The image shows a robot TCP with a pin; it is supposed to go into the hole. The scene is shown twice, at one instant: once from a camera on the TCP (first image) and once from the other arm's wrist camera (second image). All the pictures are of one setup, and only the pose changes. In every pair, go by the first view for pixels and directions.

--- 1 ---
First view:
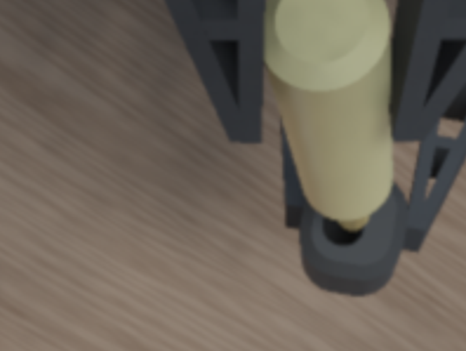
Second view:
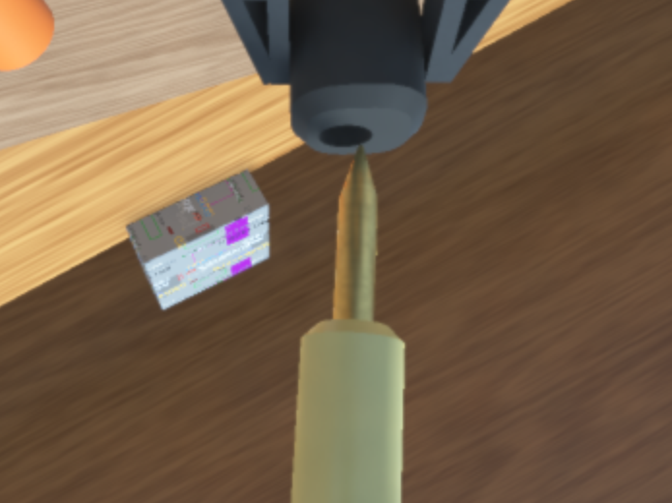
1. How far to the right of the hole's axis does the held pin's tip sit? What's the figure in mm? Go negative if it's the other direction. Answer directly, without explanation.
+2.0

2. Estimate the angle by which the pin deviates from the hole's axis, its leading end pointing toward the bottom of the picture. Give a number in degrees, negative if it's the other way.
+2

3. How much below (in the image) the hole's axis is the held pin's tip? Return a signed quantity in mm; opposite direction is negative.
+0.7

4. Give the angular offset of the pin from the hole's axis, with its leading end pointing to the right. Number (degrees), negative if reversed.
+5
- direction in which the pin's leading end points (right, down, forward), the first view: [0.16, 0.17, 0.97]
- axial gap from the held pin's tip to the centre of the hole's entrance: 1.4 mm

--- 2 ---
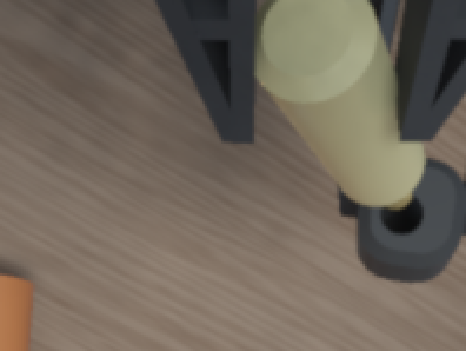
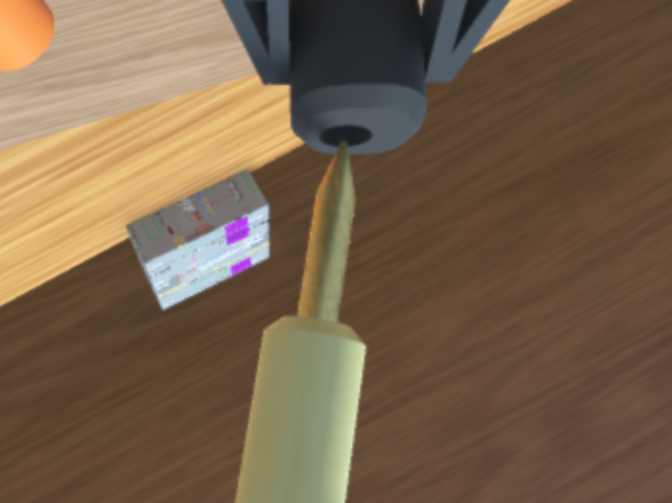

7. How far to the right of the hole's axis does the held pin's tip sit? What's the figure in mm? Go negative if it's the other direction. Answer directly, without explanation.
-0.1

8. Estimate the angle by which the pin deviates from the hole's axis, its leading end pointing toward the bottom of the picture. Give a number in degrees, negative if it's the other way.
0

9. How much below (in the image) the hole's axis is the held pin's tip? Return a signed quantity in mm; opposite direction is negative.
-1.4

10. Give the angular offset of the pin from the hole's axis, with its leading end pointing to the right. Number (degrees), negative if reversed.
+10
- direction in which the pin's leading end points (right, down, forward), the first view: [0.28, 0.10, 0.96]
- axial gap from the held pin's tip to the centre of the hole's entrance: 1.4 mm

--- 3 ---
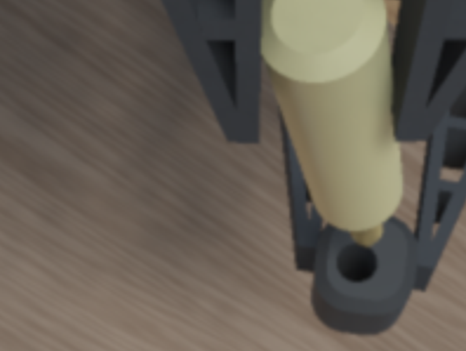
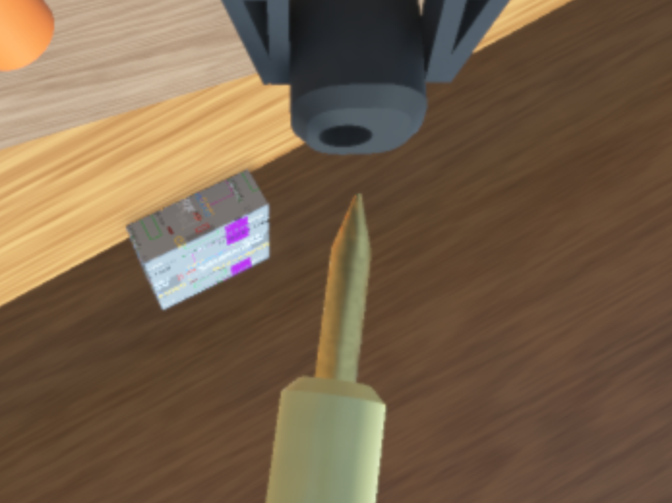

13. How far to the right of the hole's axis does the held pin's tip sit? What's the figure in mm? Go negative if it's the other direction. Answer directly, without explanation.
+1.3

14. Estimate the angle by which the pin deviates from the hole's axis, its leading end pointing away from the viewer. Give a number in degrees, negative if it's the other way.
+3

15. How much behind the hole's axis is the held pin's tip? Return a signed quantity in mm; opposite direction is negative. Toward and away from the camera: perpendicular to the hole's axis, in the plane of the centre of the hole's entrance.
+1.0

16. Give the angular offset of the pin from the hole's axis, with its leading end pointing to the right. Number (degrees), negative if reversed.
+9
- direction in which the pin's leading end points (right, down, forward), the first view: [0.19, 0.22, 0.96]
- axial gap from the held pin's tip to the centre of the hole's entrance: 8.8 mm

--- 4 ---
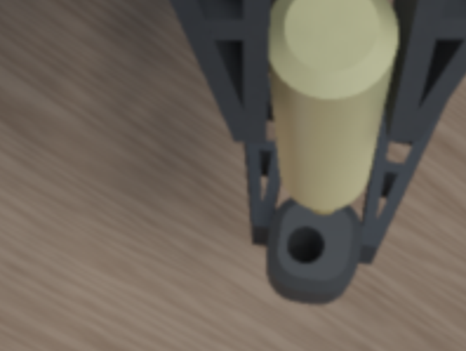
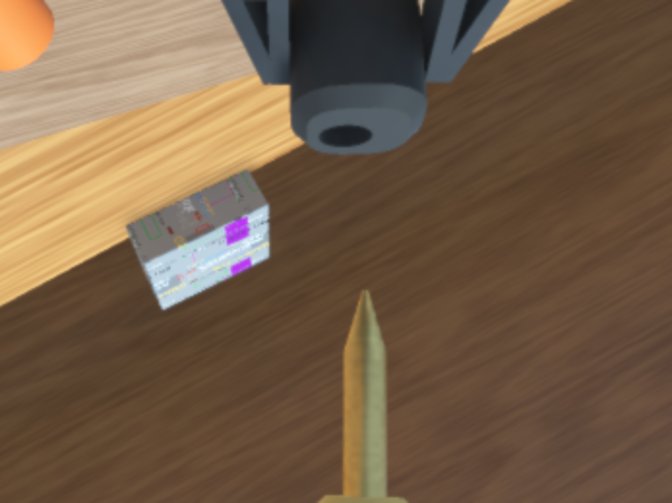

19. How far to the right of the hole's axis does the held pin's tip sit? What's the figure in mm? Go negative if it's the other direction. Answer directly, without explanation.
+1.9

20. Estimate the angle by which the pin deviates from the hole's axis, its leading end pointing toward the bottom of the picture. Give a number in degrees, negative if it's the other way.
0

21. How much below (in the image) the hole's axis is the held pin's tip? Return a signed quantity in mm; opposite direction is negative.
-1.5

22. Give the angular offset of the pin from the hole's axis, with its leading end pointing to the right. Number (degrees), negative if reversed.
+3
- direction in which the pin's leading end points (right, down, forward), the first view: [0.07, 0.12, 0.99]
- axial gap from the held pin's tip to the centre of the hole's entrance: 22.3 mm
